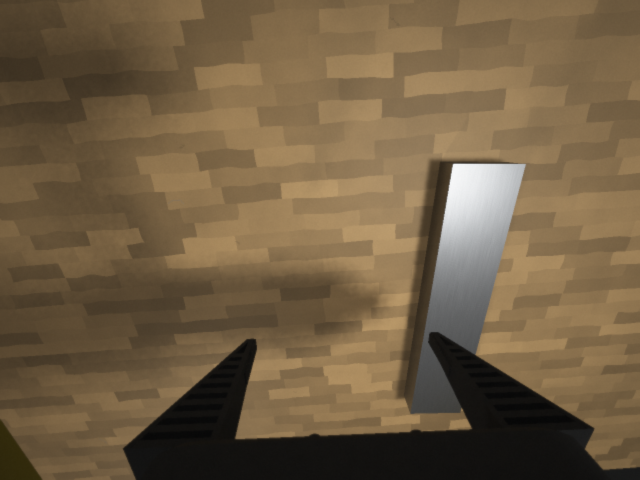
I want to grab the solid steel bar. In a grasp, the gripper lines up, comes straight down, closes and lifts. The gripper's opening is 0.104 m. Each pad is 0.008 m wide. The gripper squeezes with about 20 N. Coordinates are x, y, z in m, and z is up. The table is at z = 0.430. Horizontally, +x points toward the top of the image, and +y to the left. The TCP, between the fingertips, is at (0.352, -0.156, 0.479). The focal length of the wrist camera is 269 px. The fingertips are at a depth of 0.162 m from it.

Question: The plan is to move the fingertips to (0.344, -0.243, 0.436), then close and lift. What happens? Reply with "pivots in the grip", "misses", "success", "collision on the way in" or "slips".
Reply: success
